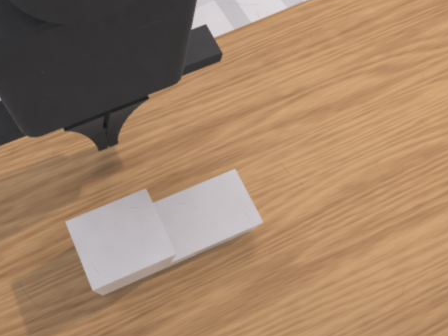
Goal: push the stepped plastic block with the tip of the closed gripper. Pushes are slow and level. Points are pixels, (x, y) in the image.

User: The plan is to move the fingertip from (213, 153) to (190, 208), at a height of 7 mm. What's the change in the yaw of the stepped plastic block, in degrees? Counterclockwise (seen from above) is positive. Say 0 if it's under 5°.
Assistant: -16

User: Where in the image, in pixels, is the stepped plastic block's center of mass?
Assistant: (150, 236)

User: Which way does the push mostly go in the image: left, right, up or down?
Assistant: down
